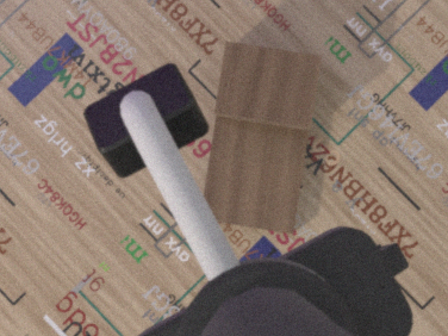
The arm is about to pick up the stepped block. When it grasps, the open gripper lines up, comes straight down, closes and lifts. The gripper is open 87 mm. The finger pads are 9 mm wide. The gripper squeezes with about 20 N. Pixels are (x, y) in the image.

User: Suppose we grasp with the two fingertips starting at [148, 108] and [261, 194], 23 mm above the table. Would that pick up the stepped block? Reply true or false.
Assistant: false
